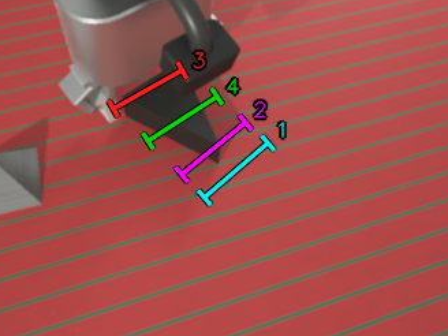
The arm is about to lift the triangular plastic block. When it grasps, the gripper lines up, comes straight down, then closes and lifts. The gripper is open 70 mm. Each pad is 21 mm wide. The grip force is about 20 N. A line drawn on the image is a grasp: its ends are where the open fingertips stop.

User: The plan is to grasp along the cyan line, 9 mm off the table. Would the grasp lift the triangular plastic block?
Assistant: No.
